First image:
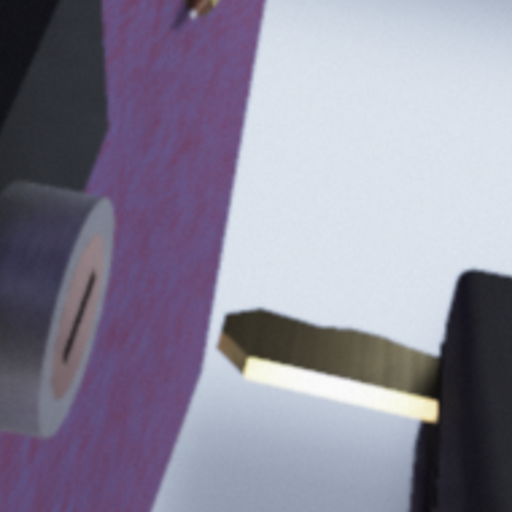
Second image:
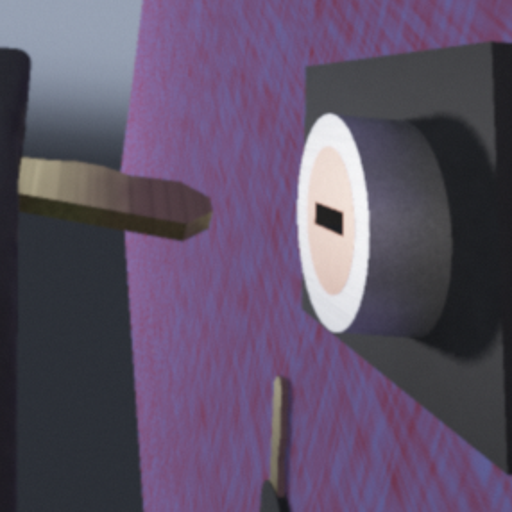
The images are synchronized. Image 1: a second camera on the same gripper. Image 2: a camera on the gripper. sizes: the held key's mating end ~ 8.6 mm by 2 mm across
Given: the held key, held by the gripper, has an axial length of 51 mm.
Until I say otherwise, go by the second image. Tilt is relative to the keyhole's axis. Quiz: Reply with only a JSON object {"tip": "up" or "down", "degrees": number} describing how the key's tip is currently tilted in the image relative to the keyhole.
{"tip": "down", "degrees": 5}

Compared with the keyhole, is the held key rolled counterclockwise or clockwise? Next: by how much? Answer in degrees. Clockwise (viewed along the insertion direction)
Clockwise, 26°

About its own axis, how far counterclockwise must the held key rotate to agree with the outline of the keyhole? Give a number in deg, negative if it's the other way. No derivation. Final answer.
26

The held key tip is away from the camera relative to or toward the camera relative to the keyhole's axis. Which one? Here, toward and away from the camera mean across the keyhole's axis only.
Away

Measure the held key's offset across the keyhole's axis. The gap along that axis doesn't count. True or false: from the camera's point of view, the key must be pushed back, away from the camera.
False
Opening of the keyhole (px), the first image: (79, 315)
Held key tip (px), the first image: (220, 330)
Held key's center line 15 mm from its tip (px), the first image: (383, 368)
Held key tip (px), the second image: (209, 212)
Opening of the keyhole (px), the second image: (329, 218)
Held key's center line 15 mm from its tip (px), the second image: (67, 187)
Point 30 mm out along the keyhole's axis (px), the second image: (40, 194)
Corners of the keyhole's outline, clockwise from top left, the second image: (315, 201), (344, 212), (344, 237), (315, 224)
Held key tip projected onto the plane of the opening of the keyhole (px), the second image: (326, 222)
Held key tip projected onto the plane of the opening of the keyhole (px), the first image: (81, 304)
